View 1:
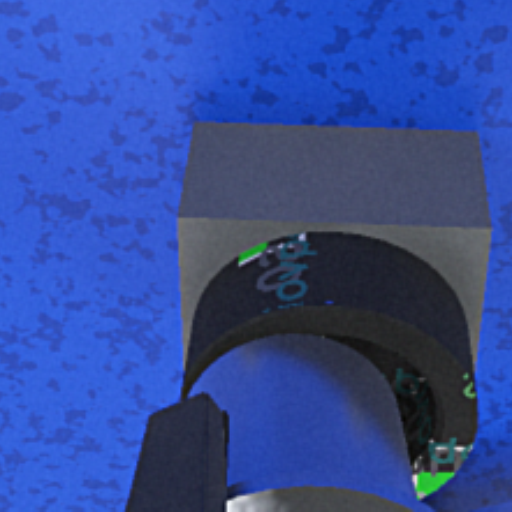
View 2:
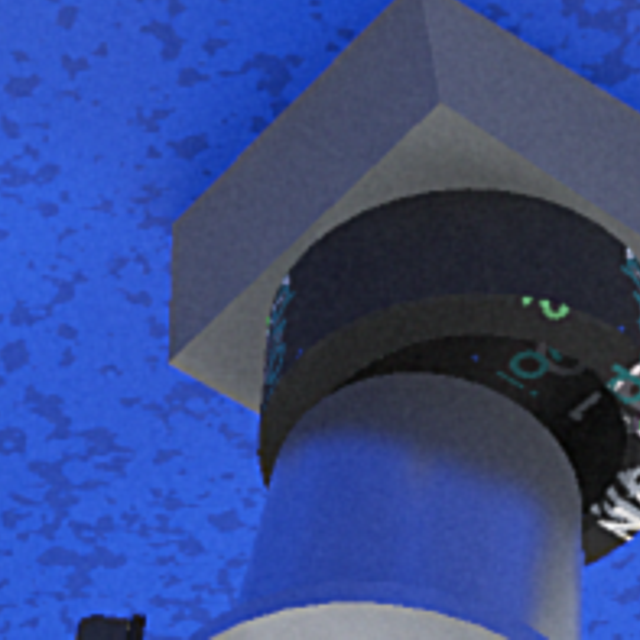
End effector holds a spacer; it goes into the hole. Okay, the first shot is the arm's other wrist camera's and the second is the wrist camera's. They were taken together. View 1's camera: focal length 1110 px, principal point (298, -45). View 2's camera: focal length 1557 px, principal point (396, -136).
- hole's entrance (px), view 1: (328, 420)
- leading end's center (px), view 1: (290, 432)
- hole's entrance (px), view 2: (471, 455)
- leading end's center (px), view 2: (424, 507)
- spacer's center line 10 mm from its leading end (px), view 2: (413, 590)
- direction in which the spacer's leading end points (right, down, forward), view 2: [0.11, -0.28, 0.95]
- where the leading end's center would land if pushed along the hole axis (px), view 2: (424, 475)
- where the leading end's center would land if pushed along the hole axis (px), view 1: (291, 410)
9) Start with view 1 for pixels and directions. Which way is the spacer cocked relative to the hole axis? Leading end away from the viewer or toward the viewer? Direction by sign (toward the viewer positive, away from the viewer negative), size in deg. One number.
-13
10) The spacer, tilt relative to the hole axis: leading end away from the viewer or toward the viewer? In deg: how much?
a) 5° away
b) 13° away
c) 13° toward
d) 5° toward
b
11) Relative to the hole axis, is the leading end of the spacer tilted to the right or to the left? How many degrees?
5° left
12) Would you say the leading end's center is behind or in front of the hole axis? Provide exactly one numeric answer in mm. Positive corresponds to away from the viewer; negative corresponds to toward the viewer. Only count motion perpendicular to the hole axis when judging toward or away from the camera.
-2
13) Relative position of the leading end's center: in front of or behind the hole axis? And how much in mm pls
2 mm in front
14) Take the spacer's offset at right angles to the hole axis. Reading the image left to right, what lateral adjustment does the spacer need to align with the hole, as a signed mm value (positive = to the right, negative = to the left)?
+5 mm
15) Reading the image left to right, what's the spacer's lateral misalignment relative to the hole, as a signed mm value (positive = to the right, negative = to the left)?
-5 mm
